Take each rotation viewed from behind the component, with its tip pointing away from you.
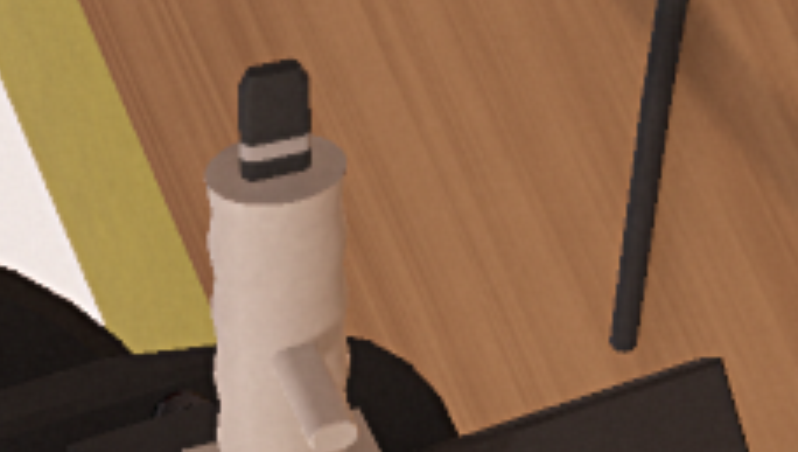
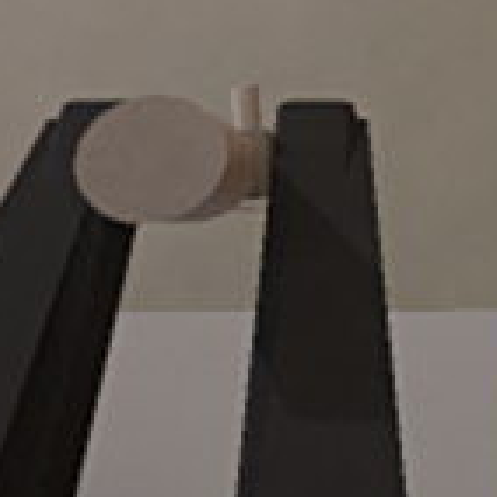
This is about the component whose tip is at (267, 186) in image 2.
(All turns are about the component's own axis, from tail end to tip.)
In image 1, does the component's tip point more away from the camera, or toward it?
toward
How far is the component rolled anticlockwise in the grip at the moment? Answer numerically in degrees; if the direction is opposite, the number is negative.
5
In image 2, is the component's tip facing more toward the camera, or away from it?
away
